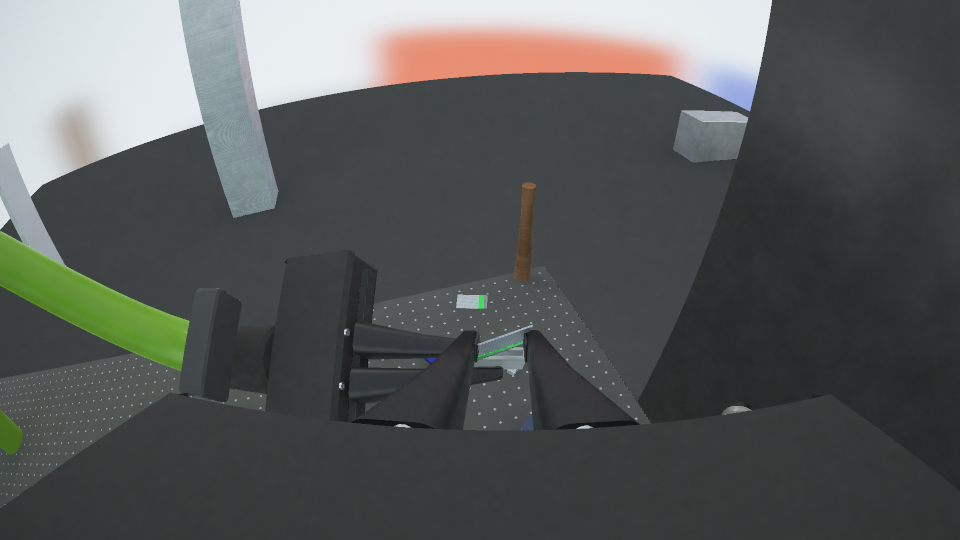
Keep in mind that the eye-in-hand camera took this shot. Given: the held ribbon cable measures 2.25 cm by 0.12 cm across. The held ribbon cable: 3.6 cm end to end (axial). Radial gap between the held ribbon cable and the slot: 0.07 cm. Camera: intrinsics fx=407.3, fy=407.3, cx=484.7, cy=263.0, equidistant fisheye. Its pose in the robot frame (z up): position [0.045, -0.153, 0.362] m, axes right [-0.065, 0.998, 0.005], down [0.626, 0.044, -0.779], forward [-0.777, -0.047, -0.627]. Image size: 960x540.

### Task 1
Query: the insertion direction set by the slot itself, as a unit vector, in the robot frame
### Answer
[-0.47, 0.00, -0.88]

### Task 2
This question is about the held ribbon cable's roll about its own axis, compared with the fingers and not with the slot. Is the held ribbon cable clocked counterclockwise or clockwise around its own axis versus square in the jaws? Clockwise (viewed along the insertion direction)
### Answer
counterclockwise

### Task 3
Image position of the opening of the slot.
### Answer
(499, 353)

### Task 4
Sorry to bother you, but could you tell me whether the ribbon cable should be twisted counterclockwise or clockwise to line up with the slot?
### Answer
Clockwise

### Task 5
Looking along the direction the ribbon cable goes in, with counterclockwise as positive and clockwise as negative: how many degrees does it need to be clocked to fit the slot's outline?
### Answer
-20.7°

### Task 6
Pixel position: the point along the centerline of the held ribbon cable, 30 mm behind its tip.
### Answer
(504, 338)

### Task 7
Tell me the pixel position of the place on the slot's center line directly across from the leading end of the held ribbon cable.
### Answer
(499, 347)

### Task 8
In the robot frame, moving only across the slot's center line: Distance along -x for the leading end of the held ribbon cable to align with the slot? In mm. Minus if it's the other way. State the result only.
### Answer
1.8

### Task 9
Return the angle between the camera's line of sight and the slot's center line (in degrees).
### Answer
10.2 deg

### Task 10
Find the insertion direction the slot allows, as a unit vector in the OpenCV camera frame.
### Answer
[0.03, 0.39, 0.92]

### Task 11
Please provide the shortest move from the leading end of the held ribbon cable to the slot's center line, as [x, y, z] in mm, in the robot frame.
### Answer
[-1.8, 0.1, 1.0]

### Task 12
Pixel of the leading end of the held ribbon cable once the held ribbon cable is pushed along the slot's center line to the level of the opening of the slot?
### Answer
(498, 357)

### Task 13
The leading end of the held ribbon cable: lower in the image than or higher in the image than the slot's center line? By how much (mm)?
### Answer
lower, 2.0 mm

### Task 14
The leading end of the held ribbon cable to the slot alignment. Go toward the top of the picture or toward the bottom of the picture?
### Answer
up

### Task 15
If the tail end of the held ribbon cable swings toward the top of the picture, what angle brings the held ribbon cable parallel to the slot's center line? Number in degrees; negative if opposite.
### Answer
0.0

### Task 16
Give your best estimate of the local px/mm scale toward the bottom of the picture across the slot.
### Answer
2.0

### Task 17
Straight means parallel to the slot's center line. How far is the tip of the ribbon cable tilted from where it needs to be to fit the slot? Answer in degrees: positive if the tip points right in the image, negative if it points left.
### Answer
-3.8°

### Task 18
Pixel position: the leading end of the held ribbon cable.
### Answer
(498, 352)

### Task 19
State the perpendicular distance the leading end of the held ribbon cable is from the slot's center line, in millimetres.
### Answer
2.0 mm
